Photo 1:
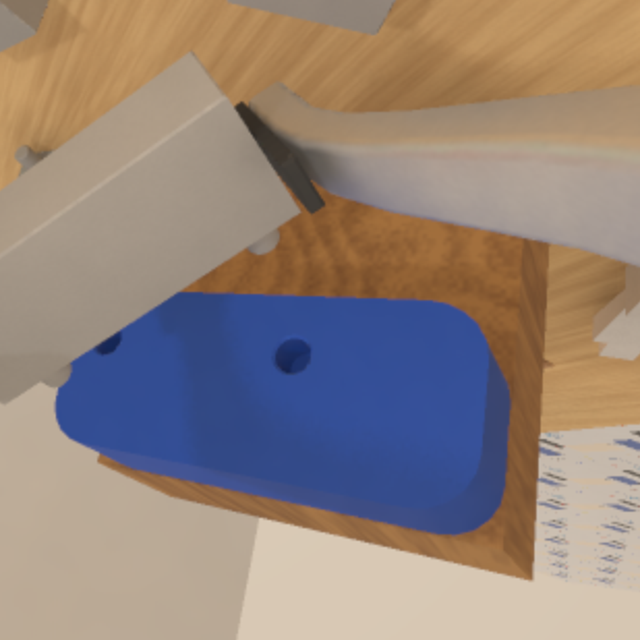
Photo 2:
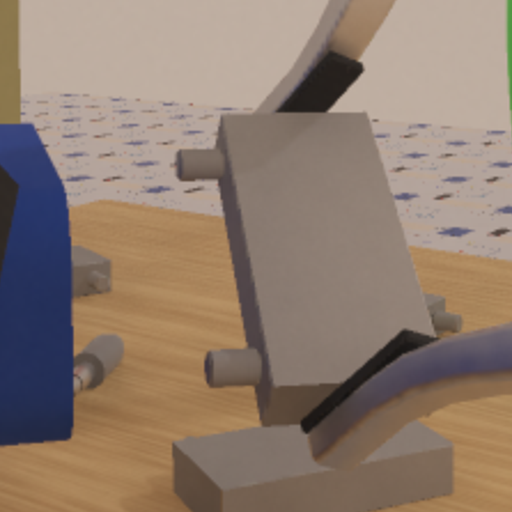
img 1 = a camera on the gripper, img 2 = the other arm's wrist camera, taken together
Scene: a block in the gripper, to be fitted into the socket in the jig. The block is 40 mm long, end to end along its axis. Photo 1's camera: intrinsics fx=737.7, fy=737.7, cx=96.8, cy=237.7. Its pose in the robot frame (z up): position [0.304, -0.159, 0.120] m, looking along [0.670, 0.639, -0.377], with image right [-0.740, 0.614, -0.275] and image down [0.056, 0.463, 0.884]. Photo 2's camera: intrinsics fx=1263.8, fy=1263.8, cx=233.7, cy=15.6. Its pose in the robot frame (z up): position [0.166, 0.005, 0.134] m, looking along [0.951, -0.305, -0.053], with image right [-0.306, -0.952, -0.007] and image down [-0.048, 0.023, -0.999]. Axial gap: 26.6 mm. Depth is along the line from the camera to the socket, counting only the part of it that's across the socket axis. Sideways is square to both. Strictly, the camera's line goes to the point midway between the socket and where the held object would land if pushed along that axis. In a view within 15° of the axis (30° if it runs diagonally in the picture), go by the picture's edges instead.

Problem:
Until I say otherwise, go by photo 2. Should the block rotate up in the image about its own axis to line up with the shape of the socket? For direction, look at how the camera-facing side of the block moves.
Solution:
Yes
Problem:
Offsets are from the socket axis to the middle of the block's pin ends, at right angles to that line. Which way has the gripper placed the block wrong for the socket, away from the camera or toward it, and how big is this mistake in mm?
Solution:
Toward the camera, 8 mm.
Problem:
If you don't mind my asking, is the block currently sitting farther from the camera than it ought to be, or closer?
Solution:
closer
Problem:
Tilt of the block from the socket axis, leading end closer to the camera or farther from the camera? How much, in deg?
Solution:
Farther, 1 deg
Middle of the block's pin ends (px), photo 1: (158, 309)
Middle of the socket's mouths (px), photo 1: (191, 346)
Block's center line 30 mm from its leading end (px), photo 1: (69, 230)
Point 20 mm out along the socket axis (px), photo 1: (145, 309)
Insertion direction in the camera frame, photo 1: [0.55, 0.47, 0.69]
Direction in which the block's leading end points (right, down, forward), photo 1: [0.52, 0.48, 0.70]
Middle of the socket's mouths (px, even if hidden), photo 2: (42, 272)
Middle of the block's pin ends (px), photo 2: (191, 259)
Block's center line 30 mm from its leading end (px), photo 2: (347, 254)
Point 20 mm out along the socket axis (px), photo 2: (149, 265)
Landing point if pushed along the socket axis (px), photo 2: (45, 269)
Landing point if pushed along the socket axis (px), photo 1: (219, 359)
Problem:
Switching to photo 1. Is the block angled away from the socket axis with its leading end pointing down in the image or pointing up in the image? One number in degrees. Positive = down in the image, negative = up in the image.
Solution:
2
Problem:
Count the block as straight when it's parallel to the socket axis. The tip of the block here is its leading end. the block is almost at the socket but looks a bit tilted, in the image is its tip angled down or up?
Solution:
its tip is angled down.
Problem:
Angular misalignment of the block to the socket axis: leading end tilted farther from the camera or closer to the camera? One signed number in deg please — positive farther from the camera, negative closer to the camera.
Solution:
1
